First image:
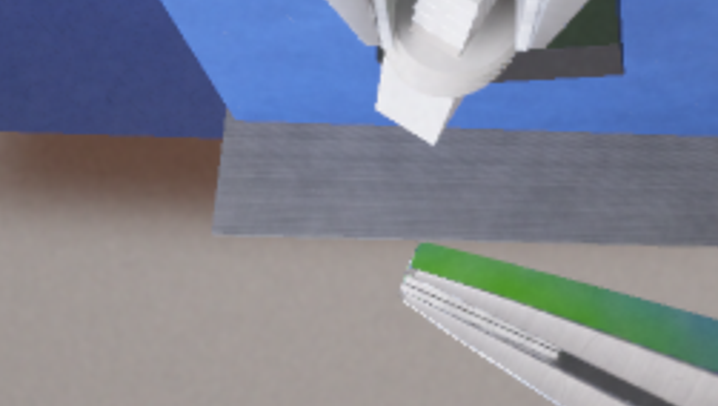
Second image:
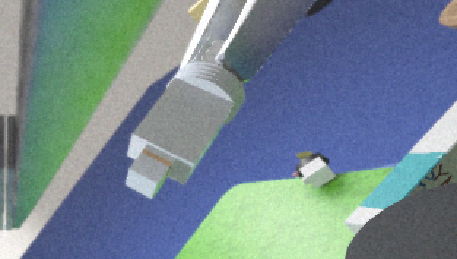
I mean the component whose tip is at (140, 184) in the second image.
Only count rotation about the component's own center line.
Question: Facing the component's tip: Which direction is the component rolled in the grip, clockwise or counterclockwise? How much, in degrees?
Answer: 30° counterclockwise

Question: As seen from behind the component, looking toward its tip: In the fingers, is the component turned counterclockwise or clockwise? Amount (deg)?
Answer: 30° clockwise

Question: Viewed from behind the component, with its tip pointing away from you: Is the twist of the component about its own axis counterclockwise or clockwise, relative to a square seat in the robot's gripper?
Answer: clockwise
